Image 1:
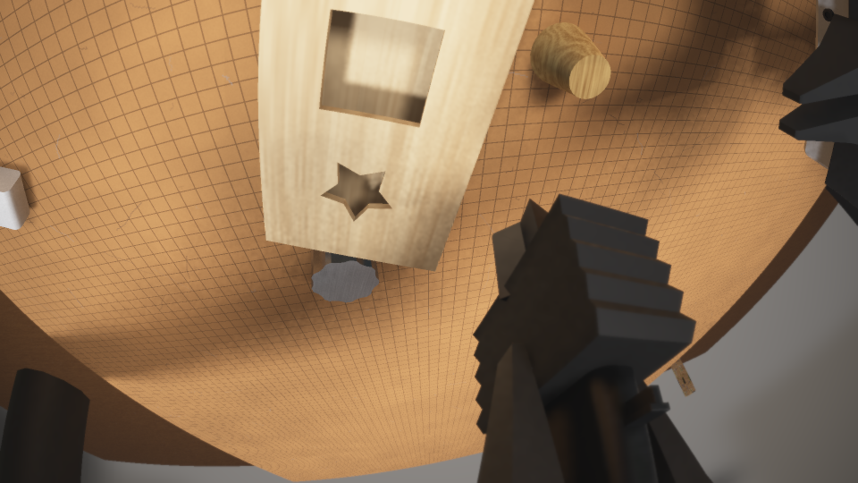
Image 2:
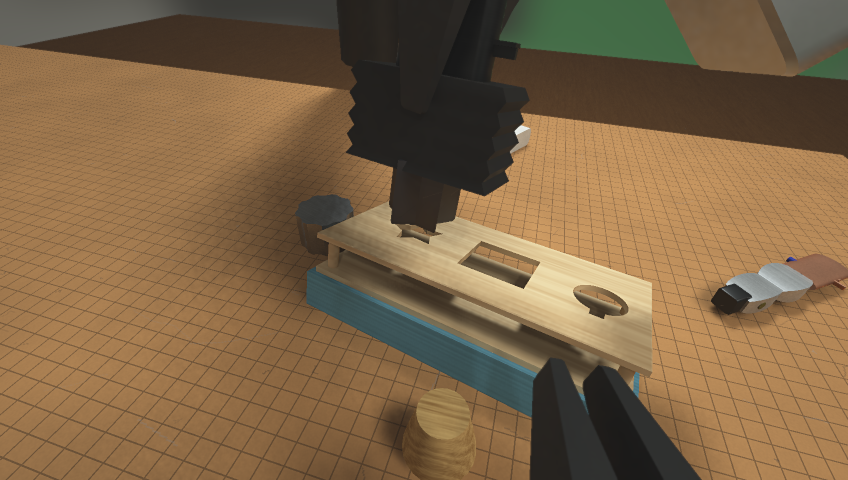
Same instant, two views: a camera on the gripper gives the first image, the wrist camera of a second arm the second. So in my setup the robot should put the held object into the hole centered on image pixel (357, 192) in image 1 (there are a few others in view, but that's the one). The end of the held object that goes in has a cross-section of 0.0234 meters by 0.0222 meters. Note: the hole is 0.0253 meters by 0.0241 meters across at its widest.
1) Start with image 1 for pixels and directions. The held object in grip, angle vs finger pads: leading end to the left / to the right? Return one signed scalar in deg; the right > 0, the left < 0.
0.0
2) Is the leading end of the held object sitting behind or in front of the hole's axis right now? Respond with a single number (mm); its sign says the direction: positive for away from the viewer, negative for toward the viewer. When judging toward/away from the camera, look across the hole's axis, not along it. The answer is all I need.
-12
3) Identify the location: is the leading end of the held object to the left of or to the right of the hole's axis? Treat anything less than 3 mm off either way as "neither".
Right
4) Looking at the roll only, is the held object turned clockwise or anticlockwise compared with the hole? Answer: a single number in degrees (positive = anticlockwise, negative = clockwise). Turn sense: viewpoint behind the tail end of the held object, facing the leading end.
-0.9
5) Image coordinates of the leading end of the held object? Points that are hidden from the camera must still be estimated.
(538,231)
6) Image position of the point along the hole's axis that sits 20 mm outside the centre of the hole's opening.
(346,234)
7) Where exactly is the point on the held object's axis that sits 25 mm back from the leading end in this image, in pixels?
(557,313)
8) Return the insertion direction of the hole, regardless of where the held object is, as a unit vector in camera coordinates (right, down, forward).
[0.02, -0.70, 0.71]
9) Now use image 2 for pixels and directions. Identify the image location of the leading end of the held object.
(418,217)
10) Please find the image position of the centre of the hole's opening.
(416,231)
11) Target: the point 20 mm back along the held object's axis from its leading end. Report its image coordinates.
(428,159)
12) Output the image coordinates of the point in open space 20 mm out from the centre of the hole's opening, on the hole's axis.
(423,193)
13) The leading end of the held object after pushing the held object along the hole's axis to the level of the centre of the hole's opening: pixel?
(407,291)
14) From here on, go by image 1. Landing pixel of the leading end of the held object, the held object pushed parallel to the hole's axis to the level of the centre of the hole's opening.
(521,166)
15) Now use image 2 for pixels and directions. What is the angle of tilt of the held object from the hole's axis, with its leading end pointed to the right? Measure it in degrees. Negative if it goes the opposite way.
0.0
